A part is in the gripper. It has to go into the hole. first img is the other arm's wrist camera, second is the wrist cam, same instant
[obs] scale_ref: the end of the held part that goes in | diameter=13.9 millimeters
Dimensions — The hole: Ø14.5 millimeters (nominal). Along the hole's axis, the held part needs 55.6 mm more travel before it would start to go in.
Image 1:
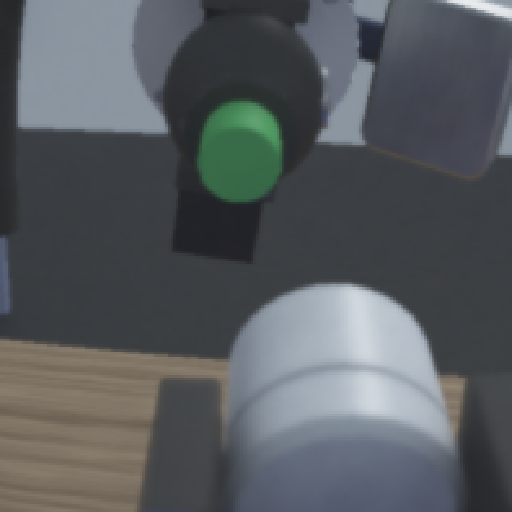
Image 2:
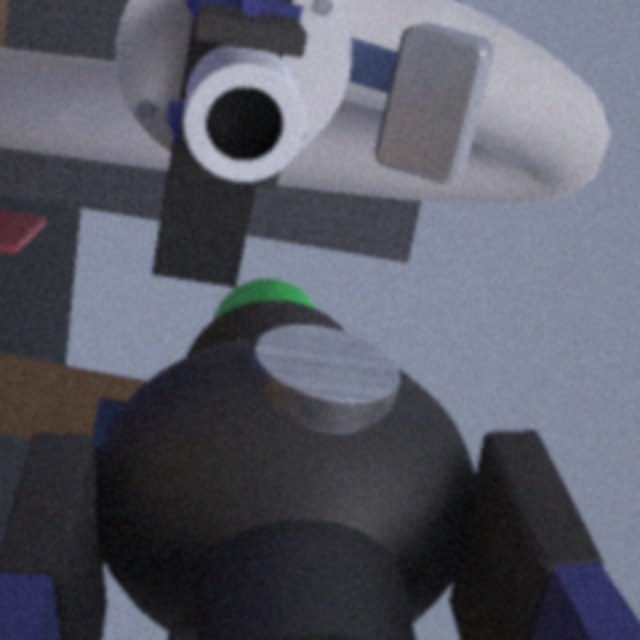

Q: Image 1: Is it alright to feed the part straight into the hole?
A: No. Shift the part 11 mm to the right and 3 mm away from the viewer. Then guide it straight in.
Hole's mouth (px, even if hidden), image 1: (329, 371)
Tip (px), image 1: (239, 165)
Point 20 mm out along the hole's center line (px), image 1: (320, 285)
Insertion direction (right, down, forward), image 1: [0.00, 0.42, -0.91]
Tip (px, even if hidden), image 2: (265, 324)
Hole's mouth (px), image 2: (244, 124)
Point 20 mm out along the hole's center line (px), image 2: (248, 156)
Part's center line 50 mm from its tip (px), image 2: (294, 598)
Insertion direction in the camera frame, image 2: [0.00, -0.41, 0.91]
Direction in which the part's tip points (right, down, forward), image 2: [0.00, -0.41, 0.91]
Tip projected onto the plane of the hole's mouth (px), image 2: (250, 185)
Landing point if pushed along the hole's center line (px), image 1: (225, 347)
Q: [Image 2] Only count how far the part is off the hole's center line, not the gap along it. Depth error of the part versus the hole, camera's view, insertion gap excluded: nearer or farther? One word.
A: farther
